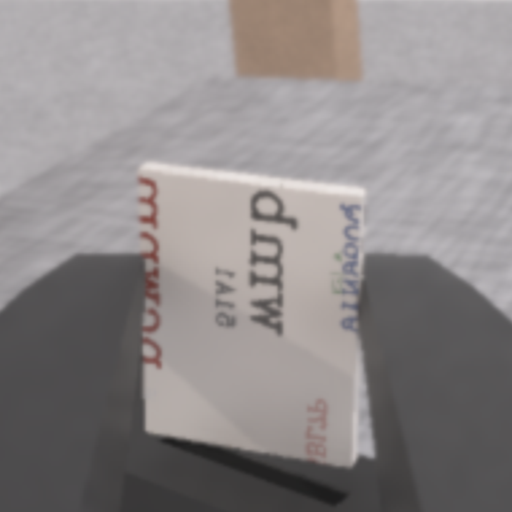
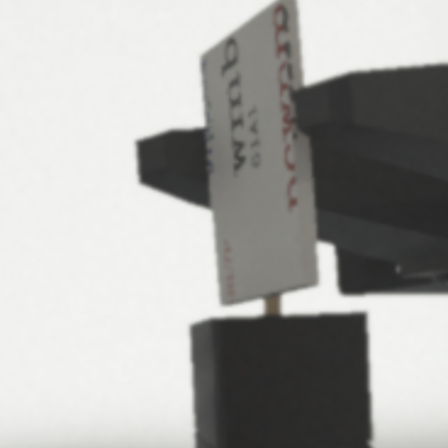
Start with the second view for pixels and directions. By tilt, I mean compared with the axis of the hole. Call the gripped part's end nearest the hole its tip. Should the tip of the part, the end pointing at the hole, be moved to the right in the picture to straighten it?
No
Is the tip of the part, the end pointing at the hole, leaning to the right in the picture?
Yes
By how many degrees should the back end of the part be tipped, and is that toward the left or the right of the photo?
2°, toward the right.
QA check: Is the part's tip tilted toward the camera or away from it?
The tip is tilted 2° toward the camera.
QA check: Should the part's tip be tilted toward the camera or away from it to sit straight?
The tip should be tilted 2° away from the camera.
